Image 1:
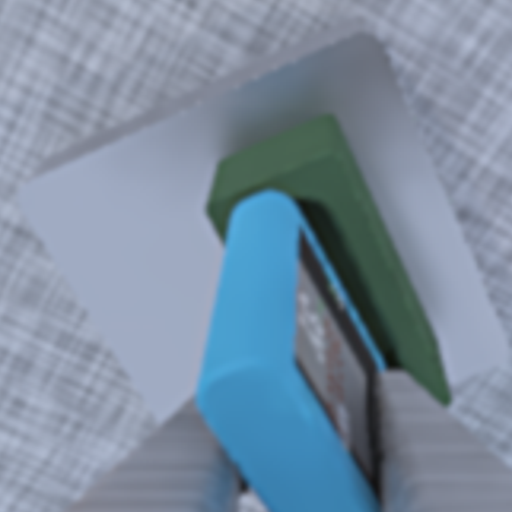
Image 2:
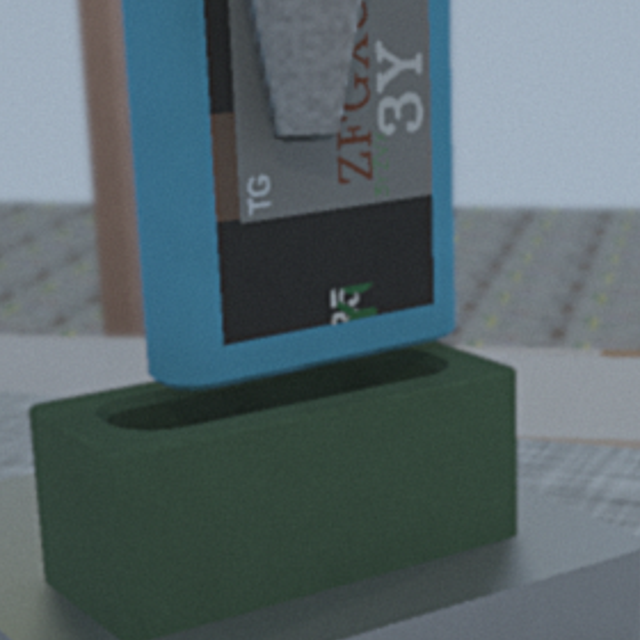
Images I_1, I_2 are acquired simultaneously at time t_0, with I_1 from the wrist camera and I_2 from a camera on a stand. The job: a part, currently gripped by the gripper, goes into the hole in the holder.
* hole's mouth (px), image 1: (335, 311)
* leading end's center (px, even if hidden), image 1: (310, 297)
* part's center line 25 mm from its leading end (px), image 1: (310, 374)
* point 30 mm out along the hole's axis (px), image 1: (339, 406)
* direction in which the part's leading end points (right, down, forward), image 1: [0.00, -0.44, 0.90]
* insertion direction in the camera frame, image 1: [0.00, -0.44, 0.90]
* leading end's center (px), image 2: (308, 355)
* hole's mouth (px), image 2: (279, 386)
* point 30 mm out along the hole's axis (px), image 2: (267, 138)
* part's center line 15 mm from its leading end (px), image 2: (303, 235)
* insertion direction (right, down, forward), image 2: [0.02, 0.95, 0.30]
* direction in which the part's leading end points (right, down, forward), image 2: [0.02, 0.95, 0.30]
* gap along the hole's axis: 0.002 m
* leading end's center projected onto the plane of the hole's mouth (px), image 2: (309, 374)
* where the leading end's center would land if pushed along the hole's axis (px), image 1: (310, 290)
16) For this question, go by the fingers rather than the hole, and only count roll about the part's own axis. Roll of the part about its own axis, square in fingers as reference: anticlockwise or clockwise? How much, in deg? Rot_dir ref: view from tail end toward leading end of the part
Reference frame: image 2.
27° anticlockwise
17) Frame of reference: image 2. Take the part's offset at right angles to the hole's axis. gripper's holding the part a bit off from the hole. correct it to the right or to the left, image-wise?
to the left
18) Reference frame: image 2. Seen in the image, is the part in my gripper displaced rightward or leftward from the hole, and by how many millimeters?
Rightward, 4 mm
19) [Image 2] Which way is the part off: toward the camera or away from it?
Away from the camera, 5 mm.
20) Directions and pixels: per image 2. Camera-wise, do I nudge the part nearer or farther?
nearer
